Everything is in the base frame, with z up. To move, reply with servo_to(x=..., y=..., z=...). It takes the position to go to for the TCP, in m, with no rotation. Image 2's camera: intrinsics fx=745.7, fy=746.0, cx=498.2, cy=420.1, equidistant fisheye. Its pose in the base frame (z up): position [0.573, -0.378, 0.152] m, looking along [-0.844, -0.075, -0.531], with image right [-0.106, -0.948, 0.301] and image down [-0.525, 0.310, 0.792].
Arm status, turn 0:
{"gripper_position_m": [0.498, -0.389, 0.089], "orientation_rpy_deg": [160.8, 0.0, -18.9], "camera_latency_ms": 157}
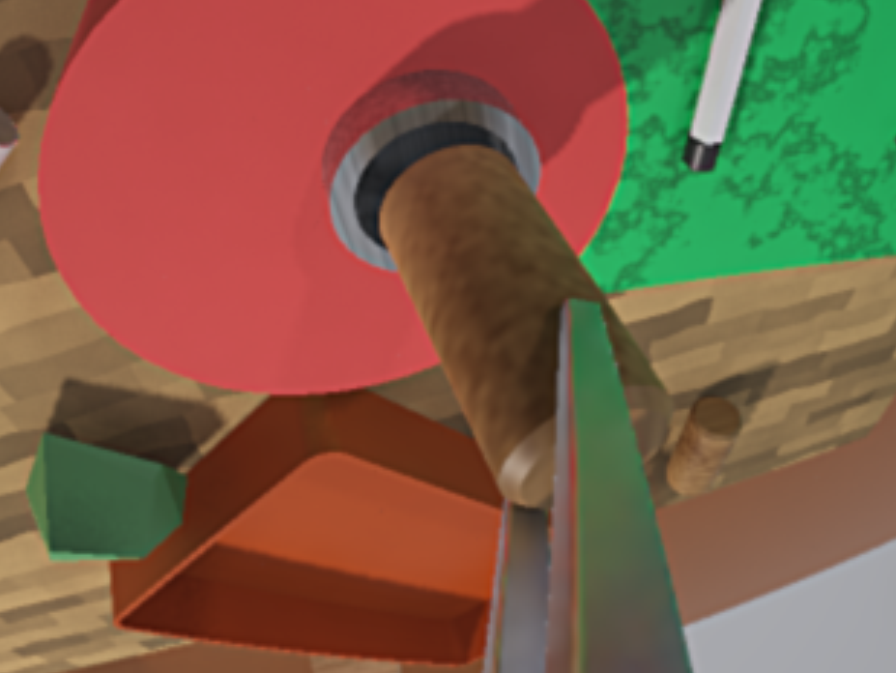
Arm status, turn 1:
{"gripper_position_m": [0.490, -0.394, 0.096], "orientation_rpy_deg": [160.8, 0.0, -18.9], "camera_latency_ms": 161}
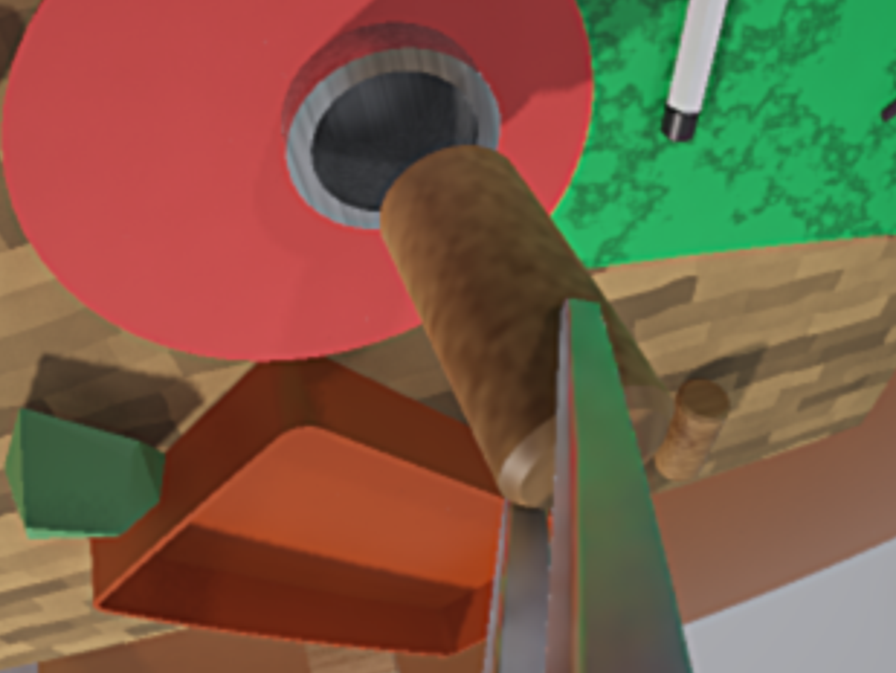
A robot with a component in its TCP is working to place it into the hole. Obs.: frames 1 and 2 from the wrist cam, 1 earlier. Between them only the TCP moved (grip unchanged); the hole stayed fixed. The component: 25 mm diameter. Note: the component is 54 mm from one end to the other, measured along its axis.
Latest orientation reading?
[160.8, 0.0, -18.9]
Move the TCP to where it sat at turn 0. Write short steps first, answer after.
Now at [0.490, -0.394, 0.096]
Move by [0.008, 0.005, -0.007]
x: 0.490 + 0.008 = 0.498
y: -0.394 + 0.005 = -0.389
z: 0.096 - 0.007 = 0.089
Final answer: servo_to(x=0.498, y=-0.389, z=0.089)
